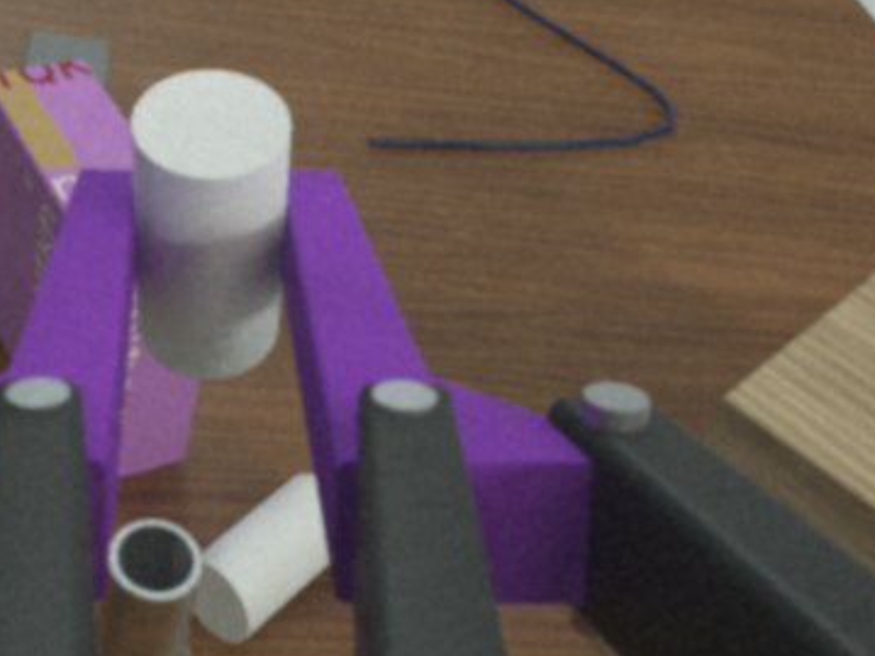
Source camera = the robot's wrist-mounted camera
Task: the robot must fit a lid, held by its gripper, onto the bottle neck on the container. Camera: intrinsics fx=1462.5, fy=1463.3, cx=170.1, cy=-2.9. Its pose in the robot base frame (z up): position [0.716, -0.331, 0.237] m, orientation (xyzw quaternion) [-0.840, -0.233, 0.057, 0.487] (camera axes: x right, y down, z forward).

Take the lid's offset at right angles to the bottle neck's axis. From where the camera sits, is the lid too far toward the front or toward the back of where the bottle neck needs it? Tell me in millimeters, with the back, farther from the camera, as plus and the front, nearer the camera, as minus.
+5.8 mm

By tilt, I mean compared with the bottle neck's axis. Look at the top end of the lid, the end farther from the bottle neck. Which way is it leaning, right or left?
Left

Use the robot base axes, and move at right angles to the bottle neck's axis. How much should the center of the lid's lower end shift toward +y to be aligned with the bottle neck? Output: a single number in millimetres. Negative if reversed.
-5.7

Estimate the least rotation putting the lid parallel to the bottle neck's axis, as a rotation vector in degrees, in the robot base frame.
[-9, 4, 0]

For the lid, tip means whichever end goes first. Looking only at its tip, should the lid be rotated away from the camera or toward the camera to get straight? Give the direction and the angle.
Toward the camera, 7°

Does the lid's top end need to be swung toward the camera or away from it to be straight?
The top end needs to be swung away from the camera.

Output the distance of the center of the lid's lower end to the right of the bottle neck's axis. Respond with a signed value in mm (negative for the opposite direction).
0.6

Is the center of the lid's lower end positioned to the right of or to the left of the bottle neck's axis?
Right

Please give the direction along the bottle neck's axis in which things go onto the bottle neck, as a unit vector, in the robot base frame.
[0.00, 0.00, -1.00]

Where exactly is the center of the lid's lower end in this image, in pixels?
[207, 323]

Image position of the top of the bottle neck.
[155, 558]

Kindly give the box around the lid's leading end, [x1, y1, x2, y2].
[137, 270, 277, 381]

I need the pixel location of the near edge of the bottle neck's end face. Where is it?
[147, 598]

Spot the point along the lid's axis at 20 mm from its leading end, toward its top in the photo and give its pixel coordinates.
[209, 200]

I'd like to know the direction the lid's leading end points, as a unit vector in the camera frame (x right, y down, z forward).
[0.00, 0.79, 0.61]

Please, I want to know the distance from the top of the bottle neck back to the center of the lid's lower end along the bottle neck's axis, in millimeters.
34.4 mm

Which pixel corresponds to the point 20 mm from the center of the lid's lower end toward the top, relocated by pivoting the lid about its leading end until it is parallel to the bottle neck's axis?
[234, 187]

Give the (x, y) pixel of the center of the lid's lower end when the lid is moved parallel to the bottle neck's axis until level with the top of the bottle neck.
[168, 521]

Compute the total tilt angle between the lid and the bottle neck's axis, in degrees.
10°
